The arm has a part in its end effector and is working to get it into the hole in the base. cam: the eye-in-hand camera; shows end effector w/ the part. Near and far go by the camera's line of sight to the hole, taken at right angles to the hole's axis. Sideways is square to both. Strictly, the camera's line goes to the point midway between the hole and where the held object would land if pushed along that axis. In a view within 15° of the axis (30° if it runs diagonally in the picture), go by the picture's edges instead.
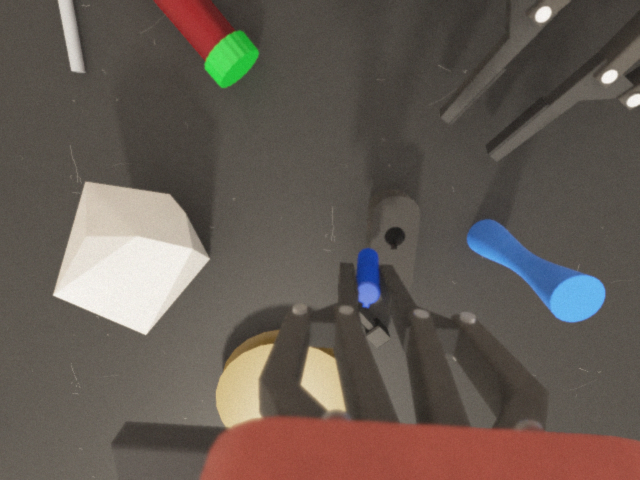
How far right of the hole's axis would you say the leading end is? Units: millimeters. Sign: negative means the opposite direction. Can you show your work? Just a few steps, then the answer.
Leading end at x=367, y=256, hole at x=394, y=236
Gap along the axis ≈ 8.5 mm
Pushed straight in, it lands at x=366, y=251
Its miss has a component of 32.2 px left
Scale that way ≈ 1.91 px/mm
Offset = 32.2 / 1.91 = 16.9 mm
=> -16.9
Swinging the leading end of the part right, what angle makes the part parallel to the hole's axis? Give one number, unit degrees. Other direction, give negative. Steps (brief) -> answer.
Leading end at x=367, y=256
30 mm back along its center line: x=367, y=285
If it were straight, that would be at x=376, y=282
The difference has a component of 9.2 px left
At about 2.35 px/mm, that's 9.2 / 2.35 = 3.9 mm
Its tail end leans asin(3.9 / 30) = 7° that way, so its leading end points right
=> -7
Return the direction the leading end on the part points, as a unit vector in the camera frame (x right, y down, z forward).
[0.16, -0.35, 0.92]
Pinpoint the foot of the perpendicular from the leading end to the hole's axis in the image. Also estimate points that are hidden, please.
x=398, y=241
